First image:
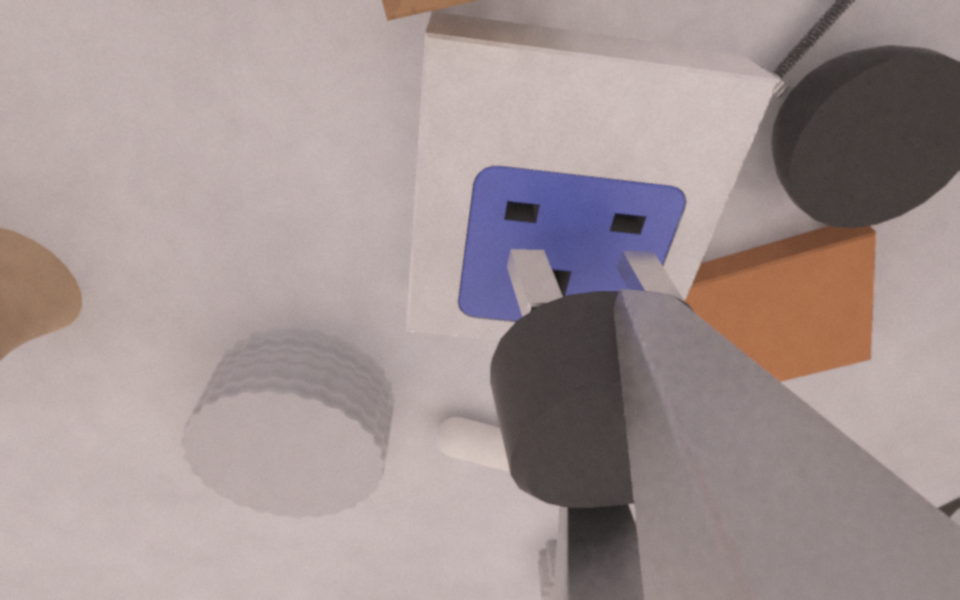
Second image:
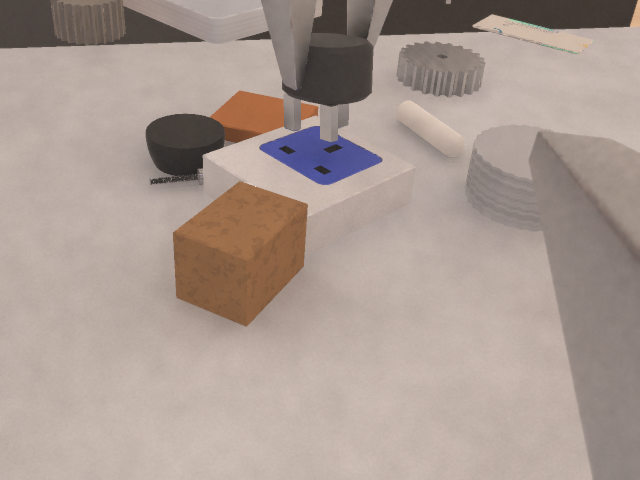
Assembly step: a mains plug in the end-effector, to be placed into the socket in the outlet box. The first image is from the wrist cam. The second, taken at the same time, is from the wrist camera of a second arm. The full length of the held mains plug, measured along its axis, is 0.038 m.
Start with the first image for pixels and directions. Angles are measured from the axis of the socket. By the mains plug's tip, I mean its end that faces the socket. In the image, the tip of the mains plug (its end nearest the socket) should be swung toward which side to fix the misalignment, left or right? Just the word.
right
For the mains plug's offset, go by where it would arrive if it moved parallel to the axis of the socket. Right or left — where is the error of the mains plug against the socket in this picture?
Left
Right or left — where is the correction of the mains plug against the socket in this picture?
Right
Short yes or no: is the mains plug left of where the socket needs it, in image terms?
Yes
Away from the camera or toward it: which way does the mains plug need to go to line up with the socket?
toward
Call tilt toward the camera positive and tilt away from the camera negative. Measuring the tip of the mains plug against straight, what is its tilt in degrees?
+7°
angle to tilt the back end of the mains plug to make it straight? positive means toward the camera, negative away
+7°
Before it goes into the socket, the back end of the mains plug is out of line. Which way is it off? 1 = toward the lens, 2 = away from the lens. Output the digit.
2
